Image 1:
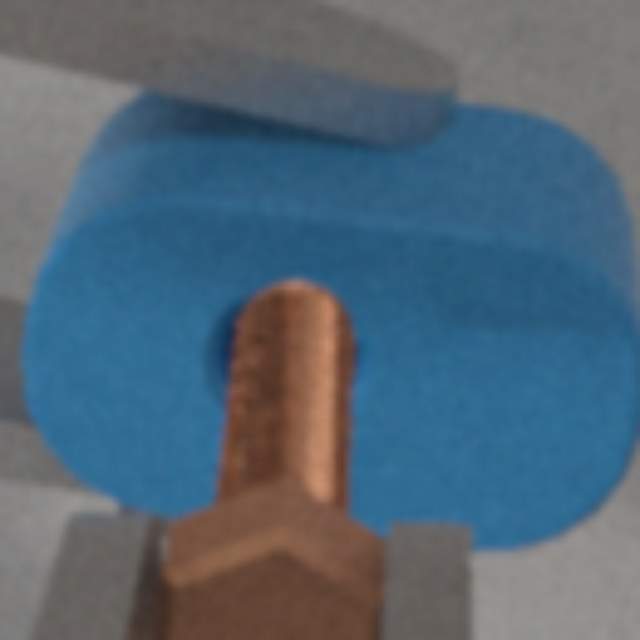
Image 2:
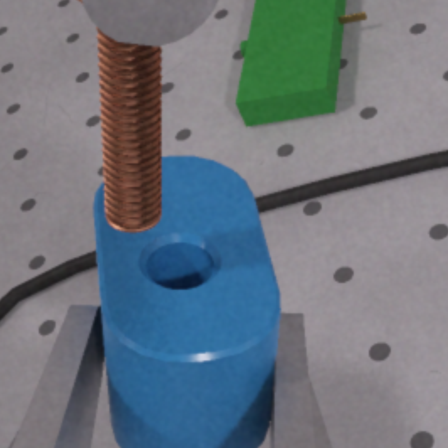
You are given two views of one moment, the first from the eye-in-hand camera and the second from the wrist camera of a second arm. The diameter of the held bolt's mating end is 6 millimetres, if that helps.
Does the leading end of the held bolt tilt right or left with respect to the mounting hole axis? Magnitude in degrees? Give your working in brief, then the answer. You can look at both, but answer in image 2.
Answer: Leading end at (133, 216)
20 mm back along its center line: (129, 48)
If it were straight, that would be at (126, 52)
The difference has a component of 3.0 px right
At about 10.99 px/mm, that's 3.0 / 10.99 = 0.3 mm
Its back end leans asin(0.3 / 20) = 1° that way, so its leading end points left
Final answer: Left, 1 degree
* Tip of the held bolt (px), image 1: (295, 333)
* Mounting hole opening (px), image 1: (288, 365)
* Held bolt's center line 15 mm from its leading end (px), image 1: (284, 471)
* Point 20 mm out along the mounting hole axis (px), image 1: (258, 540)
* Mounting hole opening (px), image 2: (180, 260)
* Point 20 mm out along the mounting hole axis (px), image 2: (180, 110)
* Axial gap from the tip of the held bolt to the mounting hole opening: 6.7 mm
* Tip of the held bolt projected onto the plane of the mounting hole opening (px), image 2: (135, 262)
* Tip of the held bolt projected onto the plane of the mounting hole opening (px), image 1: (304, 282)
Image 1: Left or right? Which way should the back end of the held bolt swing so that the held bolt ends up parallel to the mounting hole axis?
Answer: Left
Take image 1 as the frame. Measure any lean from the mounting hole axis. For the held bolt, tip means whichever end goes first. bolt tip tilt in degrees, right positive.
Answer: -2
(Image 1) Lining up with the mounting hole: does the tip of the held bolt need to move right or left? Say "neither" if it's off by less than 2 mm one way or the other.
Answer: neither
